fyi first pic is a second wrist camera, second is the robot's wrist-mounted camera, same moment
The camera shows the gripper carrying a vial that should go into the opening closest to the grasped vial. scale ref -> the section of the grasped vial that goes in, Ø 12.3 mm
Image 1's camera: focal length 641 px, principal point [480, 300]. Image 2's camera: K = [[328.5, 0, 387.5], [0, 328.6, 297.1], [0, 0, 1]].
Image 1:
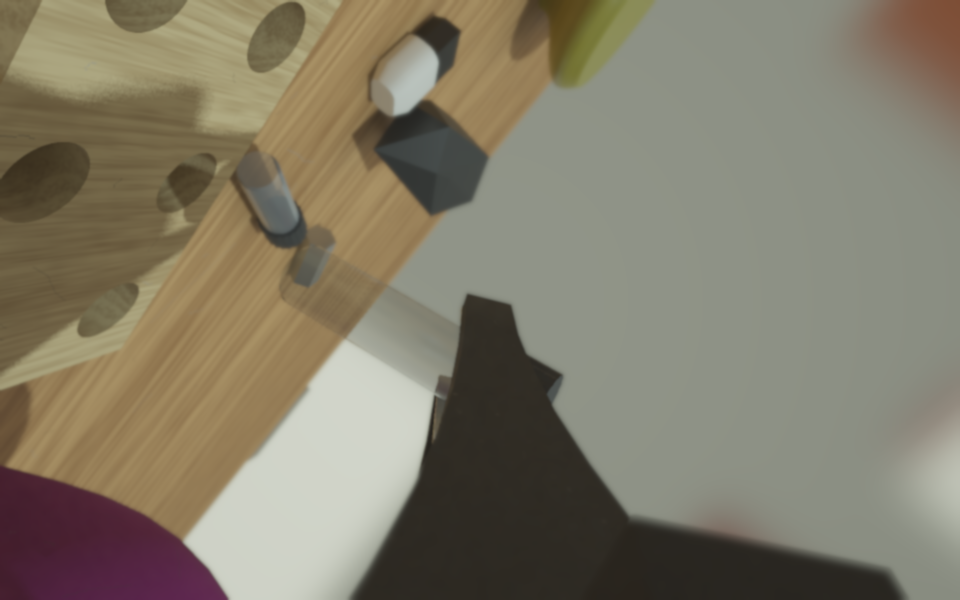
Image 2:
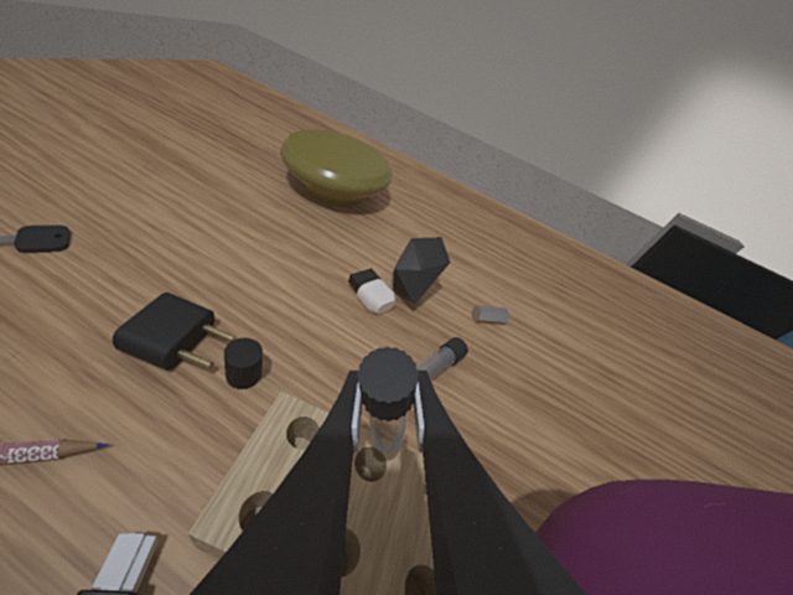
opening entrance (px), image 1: [187, 183]
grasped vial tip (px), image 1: [300, 272]
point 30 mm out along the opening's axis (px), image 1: [308, 284]
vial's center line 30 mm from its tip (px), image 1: [431, 350]
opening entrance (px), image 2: [370, 463]
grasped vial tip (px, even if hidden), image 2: [387, 436]
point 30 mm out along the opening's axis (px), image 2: [391, 434]
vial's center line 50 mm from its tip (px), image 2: [387, 376]
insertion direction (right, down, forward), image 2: [-0.29, 0.69, 0.66]
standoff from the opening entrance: 2.7 cm
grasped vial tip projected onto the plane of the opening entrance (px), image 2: [369, 462]
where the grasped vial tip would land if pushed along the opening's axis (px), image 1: [190, 181]
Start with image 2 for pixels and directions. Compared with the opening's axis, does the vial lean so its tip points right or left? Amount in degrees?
right, 16°
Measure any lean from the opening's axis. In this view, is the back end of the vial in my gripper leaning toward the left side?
Yes
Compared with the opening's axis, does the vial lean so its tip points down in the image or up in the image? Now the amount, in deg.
up, 7°
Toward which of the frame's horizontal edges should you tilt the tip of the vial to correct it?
Toward the bottom edge
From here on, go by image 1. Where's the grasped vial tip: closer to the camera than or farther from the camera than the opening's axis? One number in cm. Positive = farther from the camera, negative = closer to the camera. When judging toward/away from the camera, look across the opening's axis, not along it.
0.0
